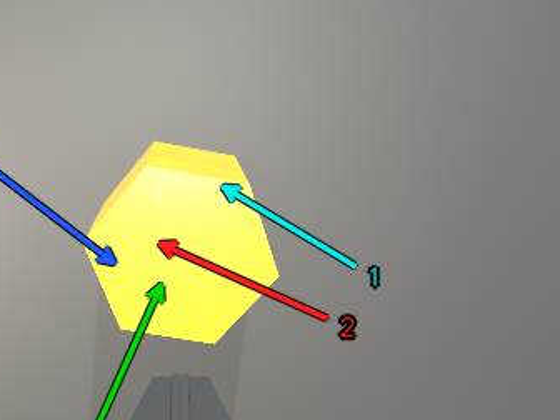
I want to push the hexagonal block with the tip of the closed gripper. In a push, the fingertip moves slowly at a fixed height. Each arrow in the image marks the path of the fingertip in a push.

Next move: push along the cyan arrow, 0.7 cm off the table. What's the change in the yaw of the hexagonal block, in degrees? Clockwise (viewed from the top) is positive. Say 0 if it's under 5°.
-31
